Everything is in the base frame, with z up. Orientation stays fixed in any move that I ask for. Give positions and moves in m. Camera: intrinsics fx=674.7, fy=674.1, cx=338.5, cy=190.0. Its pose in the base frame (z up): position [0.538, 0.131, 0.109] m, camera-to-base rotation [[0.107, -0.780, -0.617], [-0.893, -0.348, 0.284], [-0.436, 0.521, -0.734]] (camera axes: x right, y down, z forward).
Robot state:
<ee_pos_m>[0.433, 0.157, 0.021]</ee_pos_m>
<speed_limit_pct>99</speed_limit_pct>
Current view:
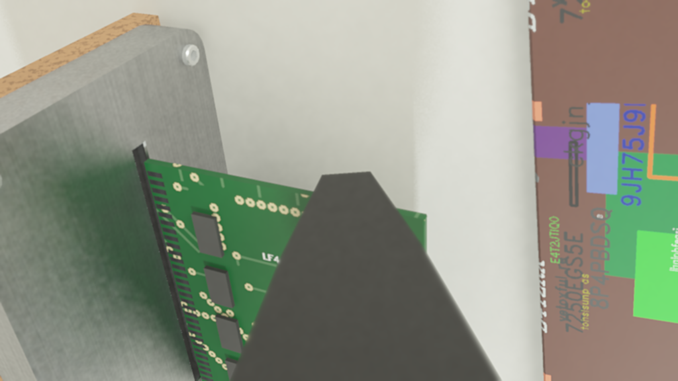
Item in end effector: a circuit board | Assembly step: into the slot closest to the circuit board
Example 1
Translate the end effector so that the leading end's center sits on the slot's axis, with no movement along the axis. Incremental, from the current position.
[0.002, 0.000, 0.001]

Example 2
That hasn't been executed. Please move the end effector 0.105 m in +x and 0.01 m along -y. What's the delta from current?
[0.105, -0.010, 0.000]
